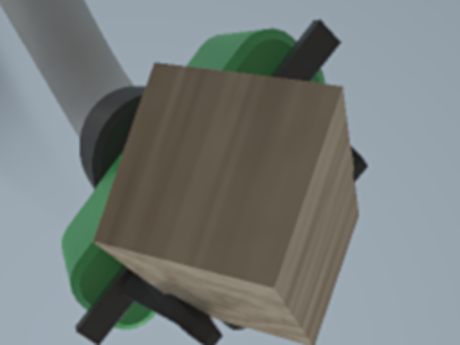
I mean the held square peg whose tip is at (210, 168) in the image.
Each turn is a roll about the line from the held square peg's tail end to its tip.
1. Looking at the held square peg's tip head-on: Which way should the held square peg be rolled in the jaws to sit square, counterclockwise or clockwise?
clockwise
